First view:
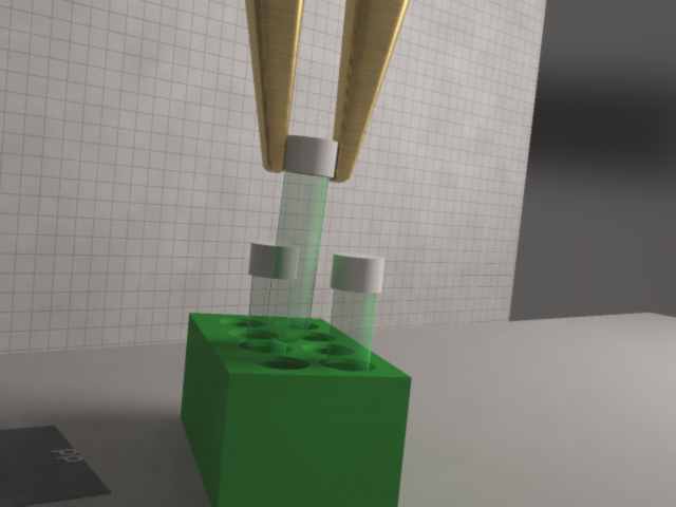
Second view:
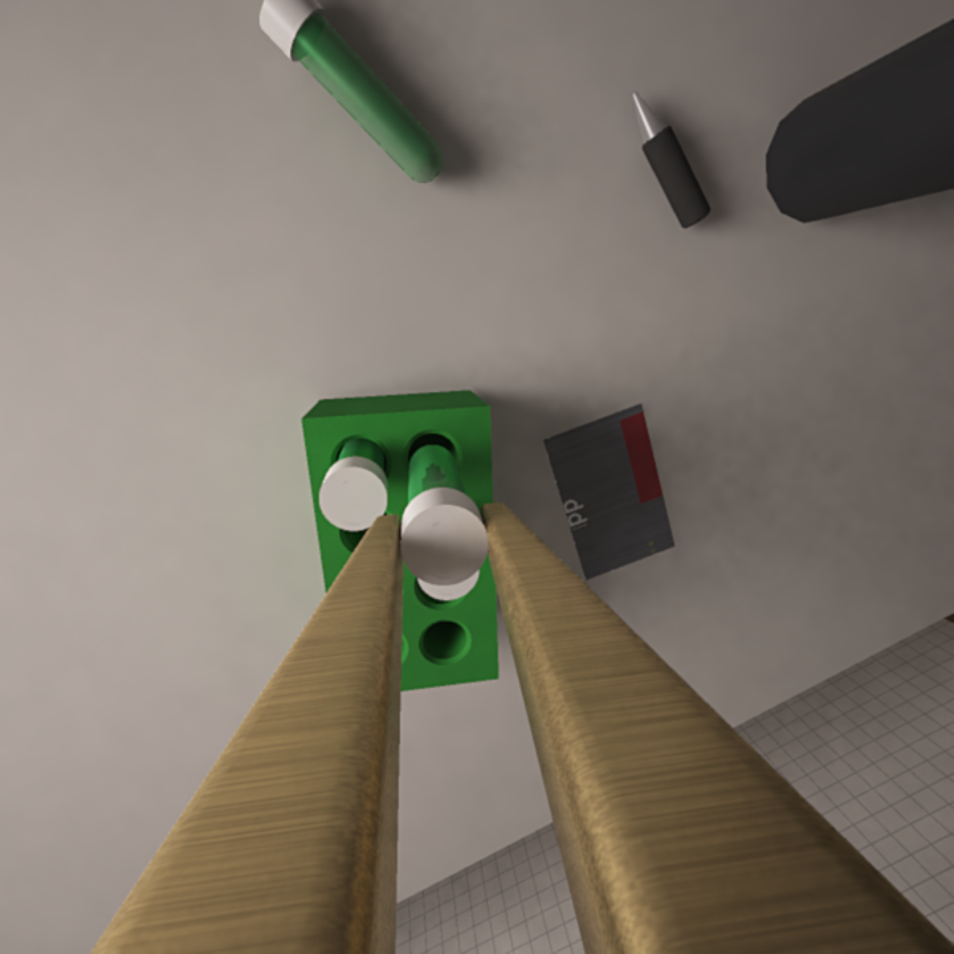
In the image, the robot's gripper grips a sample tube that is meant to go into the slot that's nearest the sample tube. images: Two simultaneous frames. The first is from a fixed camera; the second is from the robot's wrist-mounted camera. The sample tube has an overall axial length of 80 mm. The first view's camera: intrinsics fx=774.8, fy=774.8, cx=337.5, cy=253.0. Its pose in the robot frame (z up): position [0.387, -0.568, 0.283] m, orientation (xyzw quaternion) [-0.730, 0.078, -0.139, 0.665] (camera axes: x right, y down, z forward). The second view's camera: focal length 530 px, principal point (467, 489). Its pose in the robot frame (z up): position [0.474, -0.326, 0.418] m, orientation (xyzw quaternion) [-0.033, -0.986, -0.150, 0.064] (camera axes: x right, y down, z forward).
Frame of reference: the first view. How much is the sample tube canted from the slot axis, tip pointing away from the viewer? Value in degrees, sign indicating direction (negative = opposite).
-1
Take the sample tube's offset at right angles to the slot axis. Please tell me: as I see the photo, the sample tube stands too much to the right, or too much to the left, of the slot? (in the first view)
Too much to the right
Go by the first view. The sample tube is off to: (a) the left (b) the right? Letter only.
b
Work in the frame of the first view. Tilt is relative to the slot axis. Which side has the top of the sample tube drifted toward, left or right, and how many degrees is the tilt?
Right, 2°
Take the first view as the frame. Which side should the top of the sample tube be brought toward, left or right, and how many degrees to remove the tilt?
Left, 2°
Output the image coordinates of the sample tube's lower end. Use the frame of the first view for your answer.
(285, 341)
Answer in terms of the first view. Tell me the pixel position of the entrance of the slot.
(280, 362)
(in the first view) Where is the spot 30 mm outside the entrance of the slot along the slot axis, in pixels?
(287, 287)
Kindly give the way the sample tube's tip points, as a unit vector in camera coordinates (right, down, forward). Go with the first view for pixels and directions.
[-0.13, 0.99, 0.07]
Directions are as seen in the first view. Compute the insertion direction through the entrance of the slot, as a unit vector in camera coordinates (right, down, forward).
[-0.10, 0.99, 0.08]
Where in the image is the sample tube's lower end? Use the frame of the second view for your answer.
(431, 462)
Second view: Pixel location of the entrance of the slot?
(432, 458)
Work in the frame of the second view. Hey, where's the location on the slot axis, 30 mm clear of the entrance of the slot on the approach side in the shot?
(439, 479)
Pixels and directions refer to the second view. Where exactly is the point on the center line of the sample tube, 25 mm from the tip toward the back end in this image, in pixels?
(434, 481)
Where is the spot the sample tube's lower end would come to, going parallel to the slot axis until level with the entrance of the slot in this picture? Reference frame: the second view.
(430, 457)
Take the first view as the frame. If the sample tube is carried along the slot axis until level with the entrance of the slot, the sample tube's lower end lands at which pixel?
(283, 362)
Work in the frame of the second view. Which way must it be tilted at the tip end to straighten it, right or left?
left
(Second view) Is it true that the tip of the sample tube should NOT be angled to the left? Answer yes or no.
no
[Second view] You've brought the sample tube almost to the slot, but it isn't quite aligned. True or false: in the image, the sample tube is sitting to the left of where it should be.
True
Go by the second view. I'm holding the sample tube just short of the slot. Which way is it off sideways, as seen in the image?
Left.
